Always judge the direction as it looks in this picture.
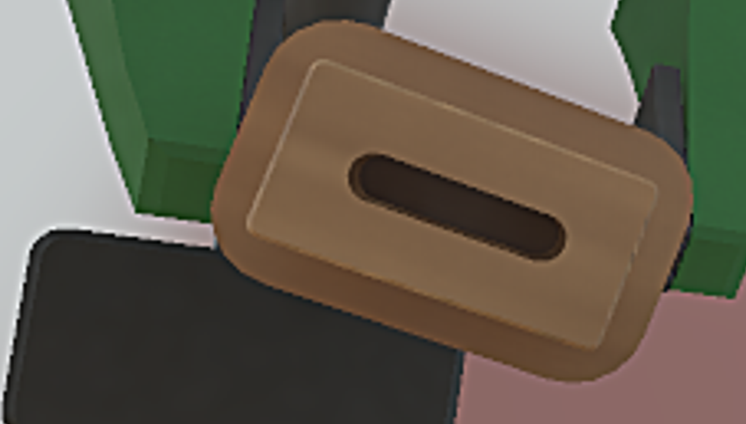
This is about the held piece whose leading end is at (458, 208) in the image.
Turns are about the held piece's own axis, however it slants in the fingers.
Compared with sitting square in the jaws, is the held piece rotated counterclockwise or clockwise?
clockwise
